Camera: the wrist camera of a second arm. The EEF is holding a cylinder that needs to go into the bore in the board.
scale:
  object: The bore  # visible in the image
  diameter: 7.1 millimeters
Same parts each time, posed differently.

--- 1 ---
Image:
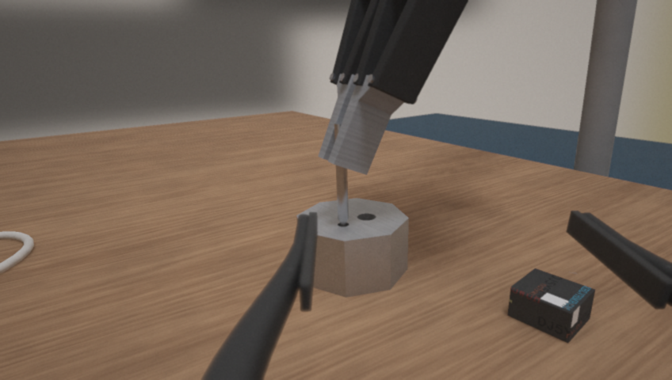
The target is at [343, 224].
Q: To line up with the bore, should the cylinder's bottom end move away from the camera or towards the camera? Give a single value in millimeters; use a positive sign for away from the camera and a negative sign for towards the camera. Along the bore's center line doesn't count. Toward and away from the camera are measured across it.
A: 0.0
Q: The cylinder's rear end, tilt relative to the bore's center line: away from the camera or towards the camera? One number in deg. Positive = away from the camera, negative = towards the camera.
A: 0.0
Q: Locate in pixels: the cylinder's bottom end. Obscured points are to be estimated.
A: [343, 224]

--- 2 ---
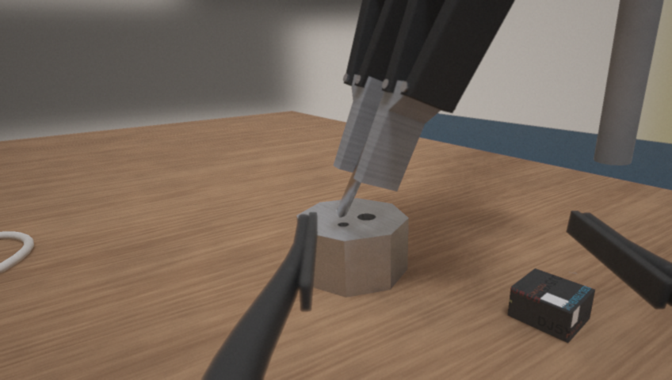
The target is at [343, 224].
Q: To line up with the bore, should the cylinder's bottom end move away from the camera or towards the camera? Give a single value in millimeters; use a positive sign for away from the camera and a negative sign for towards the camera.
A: -0.4
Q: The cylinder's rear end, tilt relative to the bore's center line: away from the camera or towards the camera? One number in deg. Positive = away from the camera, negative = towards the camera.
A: -30.1
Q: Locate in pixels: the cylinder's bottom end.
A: [340, 216]

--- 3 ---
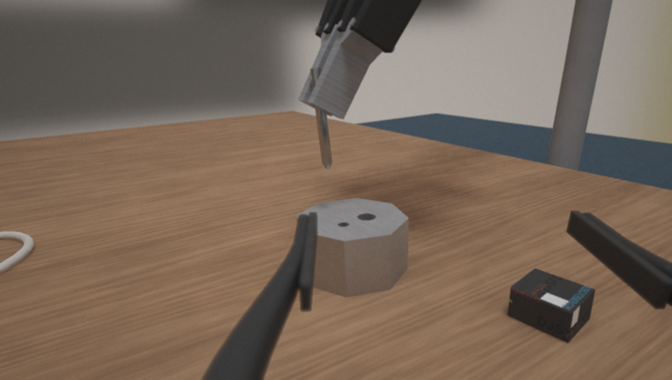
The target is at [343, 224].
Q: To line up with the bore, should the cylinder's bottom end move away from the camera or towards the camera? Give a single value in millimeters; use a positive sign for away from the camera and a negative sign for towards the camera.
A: -20.3
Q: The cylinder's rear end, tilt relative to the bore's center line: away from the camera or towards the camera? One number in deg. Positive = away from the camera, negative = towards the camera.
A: 5.3
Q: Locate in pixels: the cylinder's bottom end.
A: [327, 168]

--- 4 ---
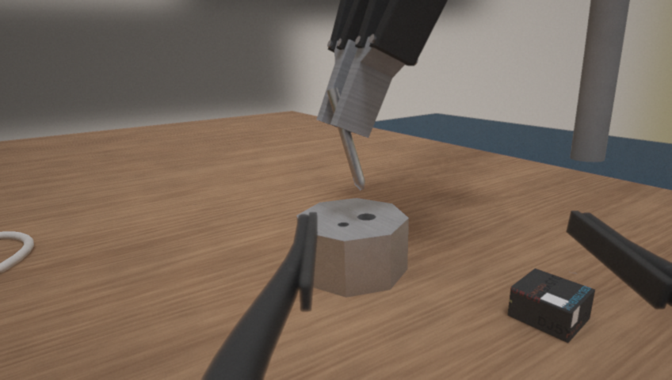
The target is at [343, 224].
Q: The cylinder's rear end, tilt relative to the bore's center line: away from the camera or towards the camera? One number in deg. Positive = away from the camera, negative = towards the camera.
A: 16.5
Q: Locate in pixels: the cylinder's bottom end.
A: [362, 189]
